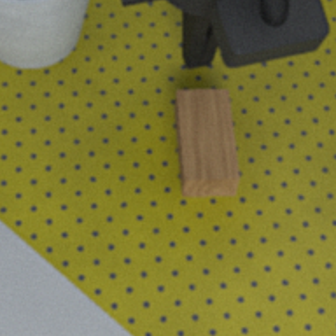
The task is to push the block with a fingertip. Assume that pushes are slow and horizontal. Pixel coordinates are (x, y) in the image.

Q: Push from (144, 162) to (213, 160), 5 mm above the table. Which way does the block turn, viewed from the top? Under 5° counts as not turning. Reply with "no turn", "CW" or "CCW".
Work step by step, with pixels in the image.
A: In the image, it goes mostly right.
The center of mass is at (205, 142). Projected to the push's height, it's at (204, 146).
The push's line passes below the center of mass.
Pushing right, below the center of mass, turns it counterclockwise.
Answer: CCW
